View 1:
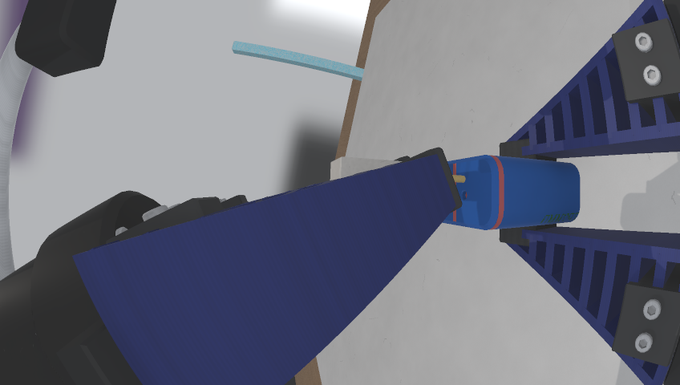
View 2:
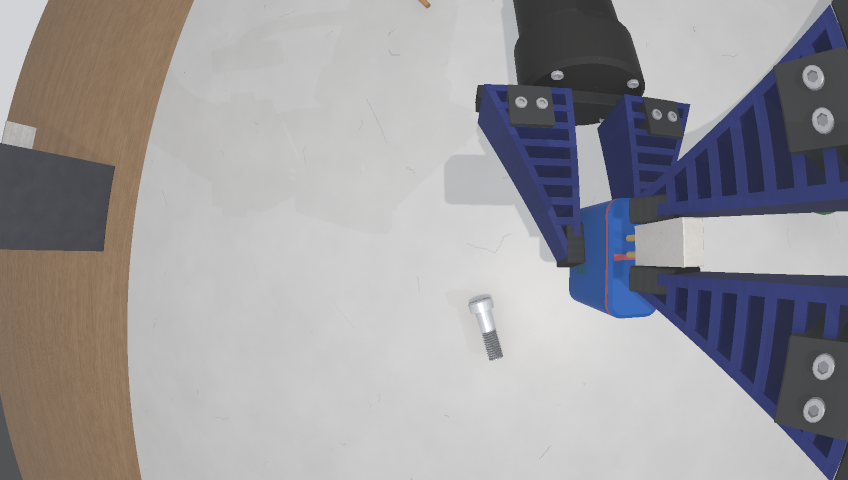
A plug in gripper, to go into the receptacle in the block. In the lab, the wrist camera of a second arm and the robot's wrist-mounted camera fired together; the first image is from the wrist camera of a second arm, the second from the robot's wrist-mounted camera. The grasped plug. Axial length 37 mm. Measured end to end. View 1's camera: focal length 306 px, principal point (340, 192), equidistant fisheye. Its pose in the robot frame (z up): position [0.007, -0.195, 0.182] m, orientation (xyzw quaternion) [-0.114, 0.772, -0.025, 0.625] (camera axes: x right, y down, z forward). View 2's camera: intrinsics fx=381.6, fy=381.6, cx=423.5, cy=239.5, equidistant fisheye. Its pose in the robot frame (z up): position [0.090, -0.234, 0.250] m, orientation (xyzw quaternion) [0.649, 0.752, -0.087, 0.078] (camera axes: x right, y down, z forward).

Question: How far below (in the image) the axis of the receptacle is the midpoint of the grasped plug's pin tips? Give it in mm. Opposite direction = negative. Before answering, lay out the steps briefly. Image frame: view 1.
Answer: Tip at (458, 179), receptacle at (459, 195)
Gap along the axis ≈ 1.0 mm
Pushed straight in, it lands at (460, 179)
Its miss has a component of 15.5 px up in the image
Scale that way ≈ 3.4 px/mm
Offset = 15.5 / 3.4 = 4.6 mm
Answer: -4.6
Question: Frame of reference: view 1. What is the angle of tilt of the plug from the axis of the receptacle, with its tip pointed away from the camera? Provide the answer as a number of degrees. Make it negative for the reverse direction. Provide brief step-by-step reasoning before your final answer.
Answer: If it were straight, the plug would be seen about 56° from end-on
It's seen about 54° from end-on
Its back end leans 56 - 54 = 2° toward the camera, so its tip points away from the camera
Answer: 2
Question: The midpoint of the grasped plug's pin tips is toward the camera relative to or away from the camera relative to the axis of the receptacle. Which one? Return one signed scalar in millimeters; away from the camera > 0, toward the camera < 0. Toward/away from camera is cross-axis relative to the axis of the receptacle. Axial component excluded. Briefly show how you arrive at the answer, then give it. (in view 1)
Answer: View 1: tip at (458, 179), receptacle at (459, 195)
View 2: tip at (628, 246), receptacle at (639, 249)
Let g be the gap along the axis, d the offset away from view 1's camera, and s the offset downward in view 1
s ≈ -4.6 mm
In view 1 it looks 0.2 mm out along the axis: 0.83 g + 0.56 d + 0.02 s = 0.2
In view 2 it looks -0.9 mm across the axis (down is positive): 1.0 d - 0.01 s = -0.9
Solving: g = 1.0 mm, d = -0.9 mm
Answer: -0.9
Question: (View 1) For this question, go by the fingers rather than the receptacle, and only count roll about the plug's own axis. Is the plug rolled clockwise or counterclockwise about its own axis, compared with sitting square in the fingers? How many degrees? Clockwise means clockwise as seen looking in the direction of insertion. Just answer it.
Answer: Counterclockwise, 1°
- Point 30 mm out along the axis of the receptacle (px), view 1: (362, 195)
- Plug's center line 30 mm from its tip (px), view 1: (361, 172)
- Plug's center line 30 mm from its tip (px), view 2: (679, 243)
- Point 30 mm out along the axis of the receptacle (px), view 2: (694, 251)
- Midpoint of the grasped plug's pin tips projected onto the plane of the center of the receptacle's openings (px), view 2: (627, 246)
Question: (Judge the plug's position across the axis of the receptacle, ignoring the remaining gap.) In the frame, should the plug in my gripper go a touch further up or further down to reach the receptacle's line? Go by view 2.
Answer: down
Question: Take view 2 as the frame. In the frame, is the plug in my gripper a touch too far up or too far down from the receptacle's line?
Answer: up
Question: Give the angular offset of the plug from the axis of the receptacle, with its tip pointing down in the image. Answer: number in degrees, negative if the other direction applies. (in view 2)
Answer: 2
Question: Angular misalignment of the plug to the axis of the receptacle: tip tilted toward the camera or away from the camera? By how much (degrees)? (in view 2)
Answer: Away, 2°
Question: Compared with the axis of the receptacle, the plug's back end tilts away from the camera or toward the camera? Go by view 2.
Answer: Toward
